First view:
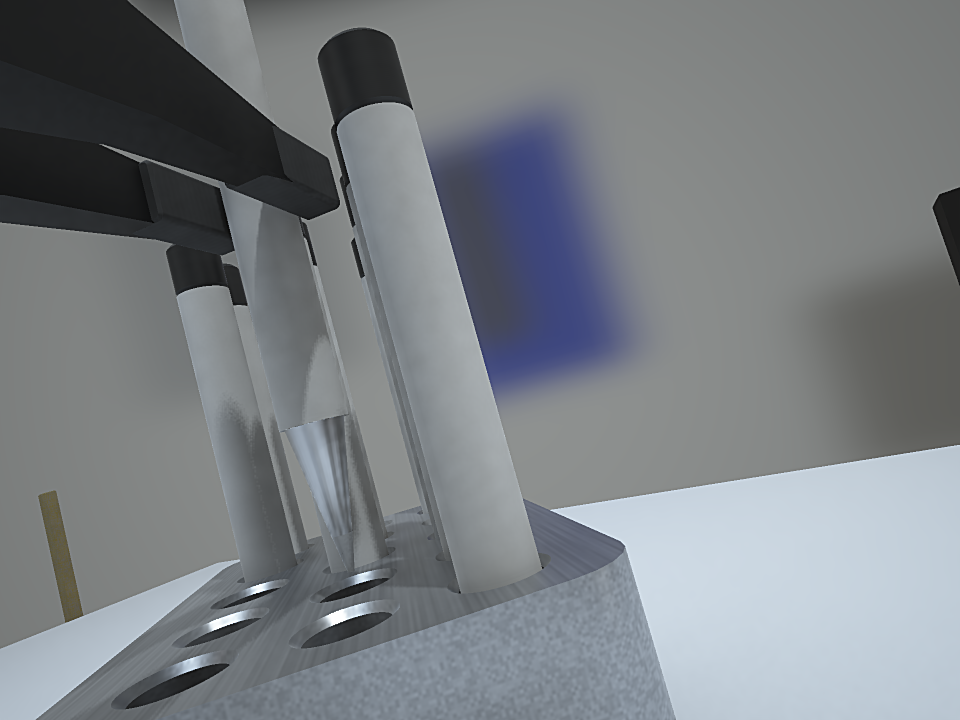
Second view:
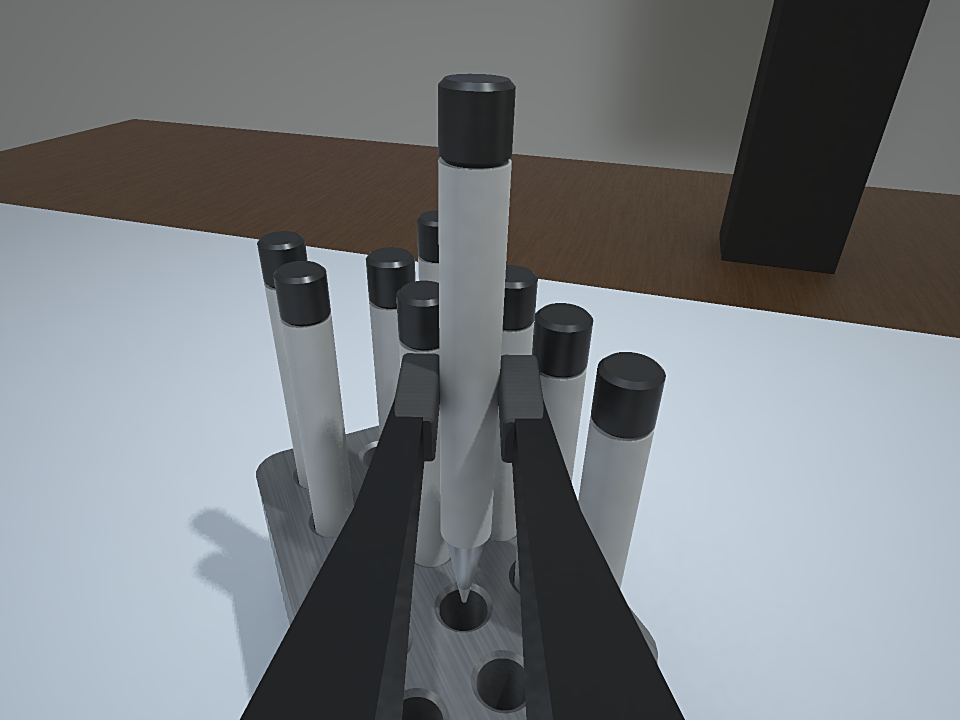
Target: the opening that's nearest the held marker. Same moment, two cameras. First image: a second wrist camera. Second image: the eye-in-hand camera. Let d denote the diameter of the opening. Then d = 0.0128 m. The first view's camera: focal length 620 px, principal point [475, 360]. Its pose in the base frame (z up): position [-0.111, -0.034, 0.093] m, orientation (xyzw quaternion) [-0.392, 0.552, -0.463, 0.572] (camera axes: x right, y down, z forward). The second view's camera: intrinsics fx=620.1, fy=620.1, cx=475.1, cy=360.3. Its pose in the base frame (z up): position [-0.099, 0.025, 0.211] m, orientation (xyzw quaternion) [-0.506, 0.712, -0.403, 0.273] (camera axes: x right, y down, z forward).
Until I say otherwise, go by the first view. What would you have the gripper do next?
It's lined up and straight, so push it straight in.
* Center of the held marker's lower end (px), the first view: [351, 571]
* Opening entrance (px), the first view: [353, 584]
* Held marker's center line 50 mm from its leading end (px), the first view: [282, 295]
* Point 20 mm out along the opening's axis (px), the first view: [325, 471]
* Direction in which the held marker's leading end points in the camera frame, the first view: [0.26, 0.96, -0.08]
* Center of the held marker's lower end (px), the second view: [464, 600]
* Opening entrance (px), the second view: [463, 606]
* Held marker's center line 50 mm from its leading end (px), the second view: [467, 452]
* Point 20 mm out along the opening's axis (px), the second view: [464, 553]
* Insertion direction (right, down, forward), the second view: [-0.02, 0.85, 0.53]
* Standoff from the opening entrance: 0.002 m
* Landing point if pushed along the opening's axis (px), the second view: [464, 606]
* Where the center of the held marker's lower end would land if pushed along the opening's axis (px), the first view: [354, 584]

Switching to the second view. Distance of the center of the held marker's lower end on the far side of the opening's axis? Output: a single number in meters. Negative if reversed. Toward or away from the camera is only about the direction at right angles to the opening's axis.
0.000
